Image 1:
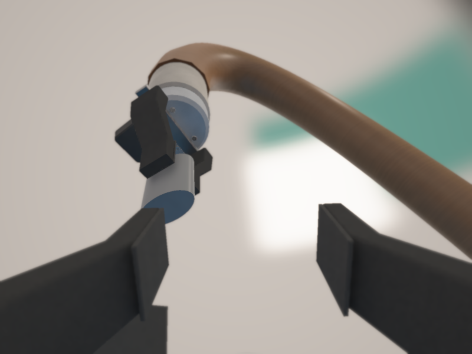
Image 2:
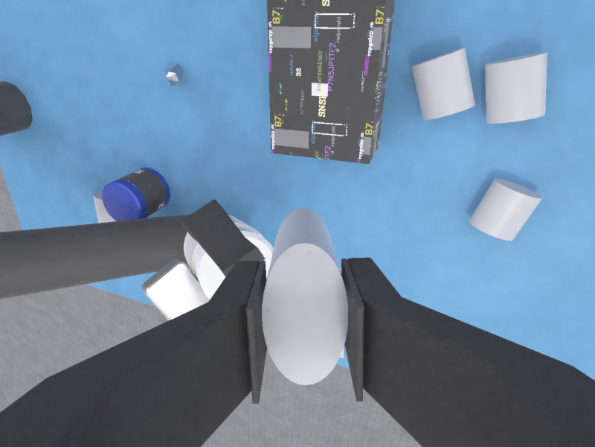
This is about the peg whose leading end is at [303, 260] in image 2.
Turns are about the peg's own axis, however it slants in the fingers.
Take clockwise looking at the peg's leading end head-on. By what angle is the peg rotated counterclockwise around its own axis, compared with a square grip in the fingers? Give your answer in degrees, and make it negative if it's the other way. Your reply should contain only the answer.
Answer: 1

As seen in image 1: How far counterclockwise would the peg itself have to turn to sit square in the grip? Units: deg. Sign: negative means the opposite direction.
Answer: -1
